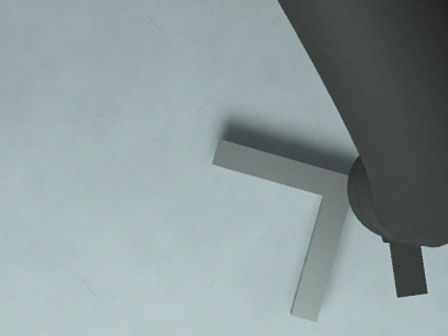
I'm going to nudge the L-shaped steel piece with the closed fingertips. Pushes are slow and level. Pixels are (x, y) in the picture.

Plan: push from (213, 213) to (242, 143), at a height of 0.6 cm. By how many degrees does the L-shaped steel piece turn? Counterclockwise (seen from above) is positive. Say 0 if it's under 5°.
-24
